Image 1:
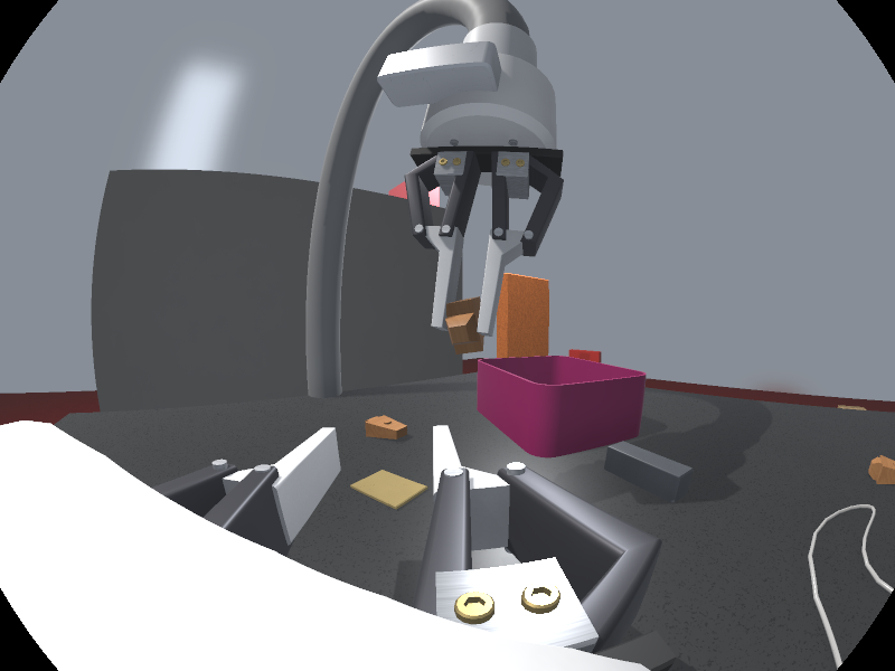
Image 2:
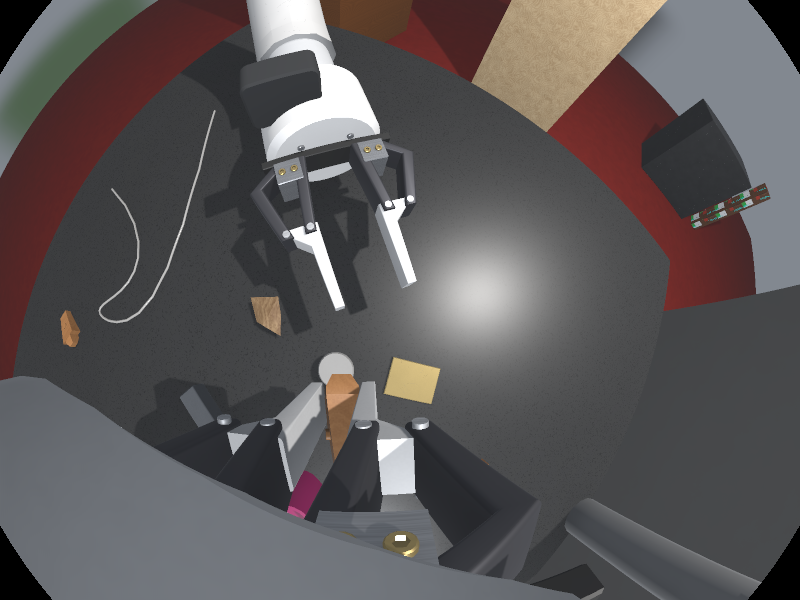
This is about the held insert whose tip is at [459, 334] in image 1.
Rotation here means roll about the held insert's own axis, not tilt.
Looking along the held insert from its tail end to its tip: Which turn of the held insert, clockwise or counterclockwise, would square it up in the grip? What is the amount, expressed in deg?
16° counterclockwise

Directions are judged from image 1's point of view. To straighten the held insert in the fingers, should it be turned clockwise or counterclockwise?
Clockwise

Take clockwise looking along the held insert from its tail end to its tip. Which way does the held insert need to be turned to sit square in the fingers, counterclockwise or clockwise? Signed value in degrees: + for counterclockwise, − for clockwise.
16

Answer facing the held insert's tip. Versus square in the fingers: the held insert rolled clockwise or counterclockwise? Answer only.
Counterclockwise
